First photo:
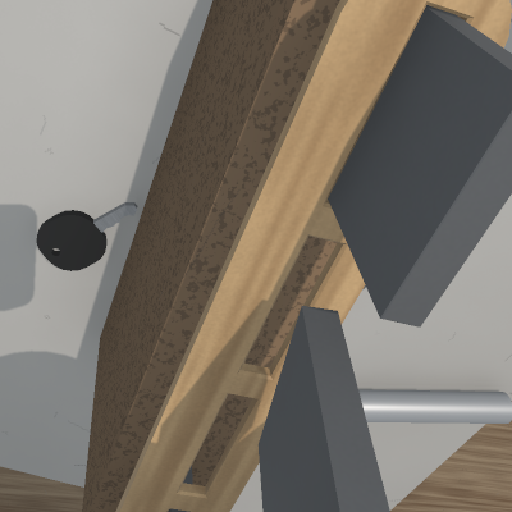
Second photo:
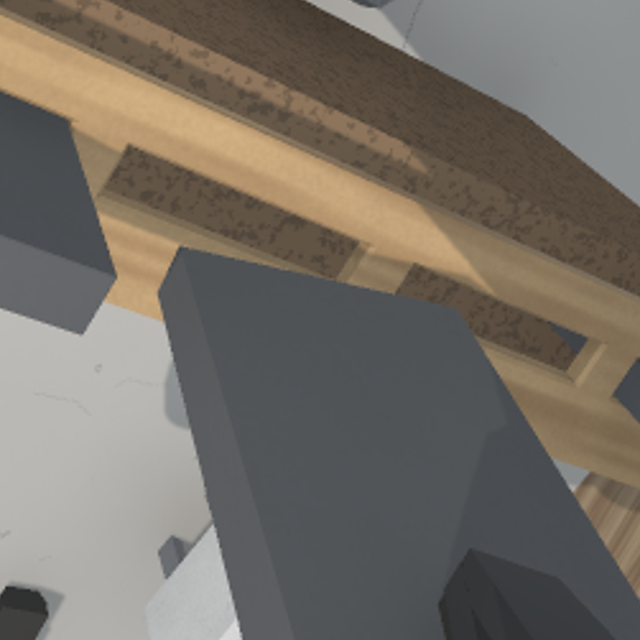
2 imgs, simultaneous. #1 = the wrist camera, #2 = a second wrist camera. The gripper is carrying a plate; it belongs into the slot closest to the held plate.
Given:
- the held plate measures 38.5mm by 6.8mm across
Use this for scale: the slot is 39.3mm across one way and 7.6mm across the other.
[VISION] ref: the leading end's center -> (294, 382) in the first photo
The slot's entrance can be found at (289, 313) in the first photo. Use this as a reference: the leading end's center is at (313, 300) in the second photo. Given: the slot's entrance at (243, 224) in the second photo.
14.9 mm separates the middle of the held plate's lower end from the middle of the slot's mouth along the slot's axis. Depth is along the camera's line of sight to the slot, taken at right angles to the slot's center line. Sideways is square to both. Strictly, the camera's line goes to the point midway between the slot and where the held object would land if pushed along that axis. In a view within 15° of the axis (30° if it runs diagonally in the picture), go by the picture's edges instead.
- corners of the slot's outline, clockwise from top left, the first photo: (309, 237), (344, 245), (271, 378), (240, 372)
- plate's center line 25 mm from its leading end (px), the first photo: (311, 494)
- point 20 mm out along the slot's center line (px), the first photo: (308, 385)
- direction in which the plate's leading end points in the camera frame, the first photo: [0.04, -0.50, 0.87]
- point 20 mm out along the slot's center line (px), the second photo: (293, 316)
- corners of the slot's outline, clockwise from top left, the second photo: (130, 147), (371, 248), (343, 293), (100, 197)
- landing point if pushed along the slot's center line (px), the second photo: (273, 233)
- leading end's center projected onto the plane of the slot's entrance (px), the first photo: (282, 329)

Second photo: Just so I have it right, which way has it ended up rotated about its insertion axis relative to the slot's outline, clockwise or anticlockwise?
Anticlockwise

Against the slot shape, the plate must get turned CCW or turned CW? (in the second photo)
CW

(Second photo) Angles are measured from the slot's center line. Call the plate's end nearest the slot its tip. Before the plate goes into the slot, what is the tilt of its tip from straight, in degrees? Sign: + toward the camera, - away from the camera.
+2°

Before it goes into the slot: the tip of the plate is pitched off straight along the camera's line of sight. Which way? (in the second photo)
Toward the lens

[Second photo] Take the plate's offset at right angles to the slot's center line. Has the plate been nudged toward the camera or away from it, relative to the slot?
Away from it

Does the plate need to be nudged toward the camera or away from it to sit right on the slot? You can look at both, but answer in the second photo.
Toward it

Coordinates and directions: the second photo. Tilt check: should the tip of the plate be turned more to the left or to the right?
left

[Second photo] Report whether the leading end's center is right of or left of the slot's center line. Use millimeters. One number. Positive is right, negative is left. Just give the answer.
3
